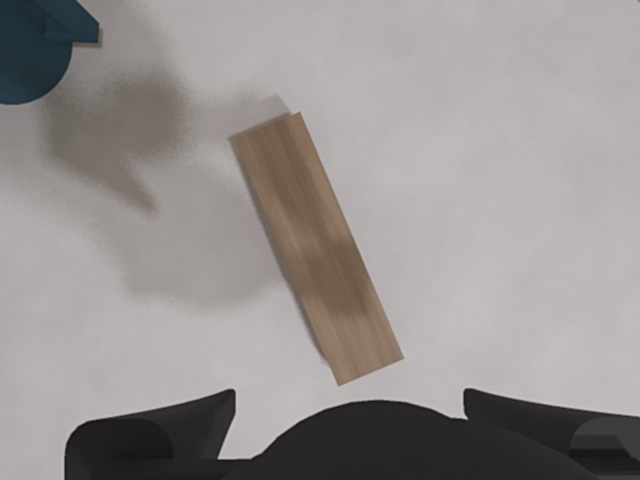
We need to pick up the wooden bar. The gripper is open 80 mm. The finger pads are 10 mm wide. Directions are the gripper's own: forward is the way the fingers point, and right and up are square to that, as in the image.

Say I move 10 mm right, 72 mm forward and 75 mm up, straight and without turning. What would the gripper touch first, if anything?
Nothing
